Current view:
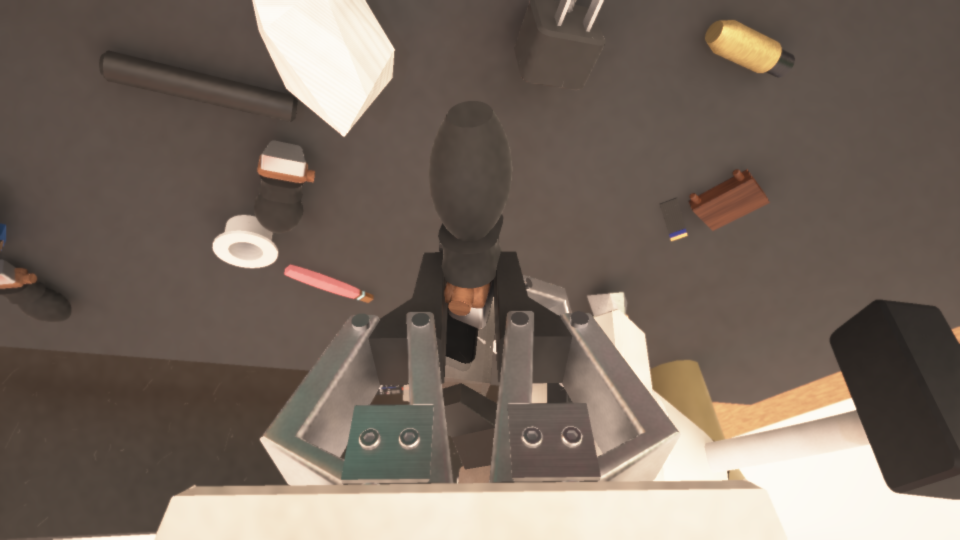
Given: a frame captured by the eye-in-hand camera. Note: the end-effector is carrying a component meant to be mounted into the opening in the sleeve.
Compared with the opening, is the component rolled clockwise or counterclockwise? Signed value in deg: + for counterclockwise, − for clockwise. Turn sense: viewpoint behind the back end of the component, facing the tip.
-8
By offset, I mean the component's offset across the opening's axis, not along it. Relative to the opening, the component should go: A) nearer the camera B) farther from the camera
A
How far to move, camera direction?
4 mm toward the camera.
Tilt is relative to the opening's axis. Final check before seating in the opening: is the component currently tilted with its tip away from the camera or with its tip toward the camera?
It is tilted with its tip 8° toward the camera.
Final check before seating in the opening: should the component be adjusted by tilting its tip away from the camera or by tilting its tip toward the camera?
It should be adjusted by tilting its tip 8° away from the camera.
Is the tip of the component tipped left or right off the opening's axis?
right
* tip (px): (472,302)
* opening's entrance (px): (454,327)
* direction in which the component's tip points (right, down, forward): [0.00, 0.72, 0.70]
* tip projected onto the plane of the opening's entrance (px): (467,321)
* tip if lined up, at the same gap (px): (458,309)
